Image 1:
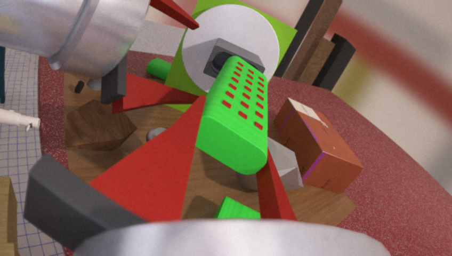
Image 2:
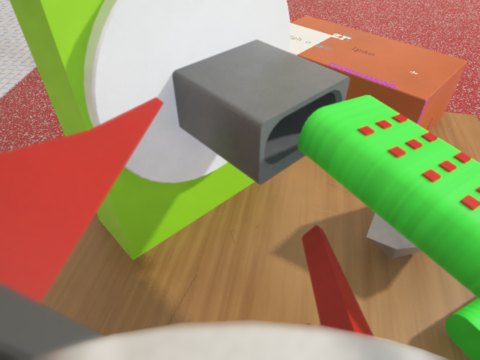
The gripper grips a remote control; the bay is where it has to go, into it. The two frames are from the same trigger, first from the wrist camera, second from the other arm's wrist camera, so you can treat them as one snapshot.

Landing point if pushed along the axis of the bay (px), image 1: [245, 72]
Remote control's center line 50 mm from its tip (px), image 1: [239, 97]
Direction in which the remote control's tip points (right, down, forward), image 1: [0.13, -0.52, 0.84]
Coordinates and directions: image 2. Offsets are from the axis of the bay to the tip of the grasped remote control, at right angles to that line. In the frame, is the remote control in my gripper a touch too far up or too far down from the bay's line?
up
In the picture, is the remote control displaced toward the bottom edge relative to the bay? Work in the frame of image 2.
No
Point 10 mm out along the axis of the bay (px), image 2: [326, 141]
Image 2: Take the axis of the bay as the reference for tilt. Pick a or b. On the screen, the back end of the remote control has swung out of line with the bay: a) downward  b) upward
a
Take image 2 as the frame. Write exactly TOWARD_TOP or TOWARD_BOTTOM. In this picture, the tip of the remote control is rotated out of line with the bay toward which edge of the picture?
TOWARD_TOP
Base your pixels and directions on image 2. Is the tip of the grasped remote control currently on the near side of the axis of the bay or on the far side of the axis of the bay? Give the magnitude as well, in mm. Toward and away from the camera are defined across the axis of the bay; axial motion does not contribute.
Far side, 6.0 mm
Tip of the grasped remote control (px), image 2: [336, 122]
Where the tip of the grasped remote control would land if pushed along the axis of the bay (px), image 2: [322, 115]
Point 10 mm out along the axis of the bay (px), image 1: [234, 73]
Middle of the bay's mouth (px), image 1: [234, 70]
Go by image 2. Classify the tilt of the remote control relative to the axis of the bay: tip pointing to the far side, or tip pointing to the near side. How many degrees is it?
Far side, 1°
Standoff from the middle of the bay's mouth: 6.6 mm
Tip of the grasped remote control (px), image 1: [245, 74]
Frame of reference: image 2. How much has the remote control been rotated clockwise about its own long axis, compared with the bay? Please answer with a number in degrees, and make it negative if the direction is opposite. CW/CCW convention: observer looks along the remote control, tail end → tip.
9
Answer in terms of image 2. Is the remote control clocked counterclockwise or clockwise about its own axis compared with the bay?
Clockwise
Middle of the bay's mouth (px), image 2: [305, 130]
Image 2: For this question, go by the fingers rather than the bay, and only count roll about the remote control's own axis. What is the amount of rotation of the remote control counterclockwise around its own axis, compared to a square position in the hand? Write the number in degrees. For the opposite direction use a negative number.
8
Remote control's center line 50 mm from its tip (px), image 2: [456, 207]
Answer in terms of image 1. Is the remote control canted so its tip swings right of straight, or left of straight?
Right
